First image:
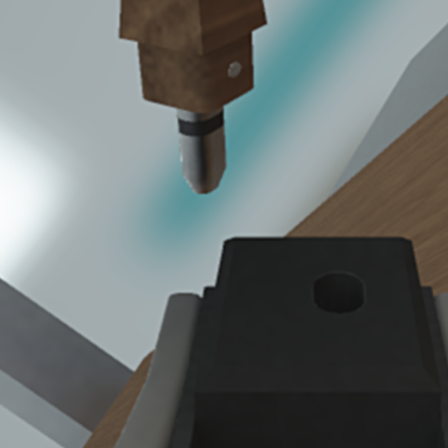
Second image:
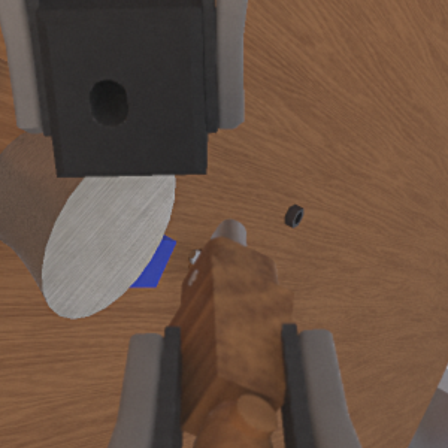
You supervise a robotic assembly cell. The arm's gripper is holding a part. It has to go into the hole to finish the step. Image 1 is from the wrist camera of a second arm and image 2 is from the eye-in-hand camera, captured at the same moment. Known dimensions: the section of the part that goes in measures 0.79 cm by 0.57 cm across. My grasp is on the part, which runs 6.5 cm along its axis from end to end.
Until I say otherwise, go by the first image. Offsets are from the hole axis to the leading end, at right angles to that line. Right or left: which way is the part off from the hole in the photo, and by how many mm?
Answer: Left, 18.7 mm
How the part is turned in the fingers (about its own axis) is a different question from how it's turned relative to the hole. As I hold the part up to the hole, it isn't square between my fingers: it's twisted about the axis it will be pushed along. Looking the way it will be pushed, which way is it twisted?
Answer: Clockwise
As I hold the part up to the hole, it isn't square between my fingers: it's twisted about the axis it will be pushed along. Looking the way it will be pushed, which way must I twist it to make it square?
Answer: Counterclockwise
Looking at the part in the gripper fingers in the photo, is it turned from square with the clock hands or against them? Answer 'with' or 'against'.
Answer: with
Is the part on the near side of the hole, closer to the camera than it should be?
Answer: No
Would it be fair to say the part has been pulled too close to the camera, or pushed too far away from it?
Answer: pushed
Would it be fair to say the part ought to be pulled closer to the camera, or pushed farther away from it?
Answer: pulled
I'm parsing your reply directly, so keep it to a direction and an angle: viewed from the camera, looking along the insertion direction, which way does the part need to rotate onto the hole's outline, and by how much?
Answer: counterclockwise 29°
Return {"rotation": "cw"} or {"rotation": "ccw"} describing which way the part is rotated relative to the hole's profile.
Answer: {"rotation": "cw"}
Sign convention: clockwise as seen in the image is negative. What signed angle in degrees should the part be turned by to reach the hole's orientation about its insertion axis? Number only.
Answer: 29
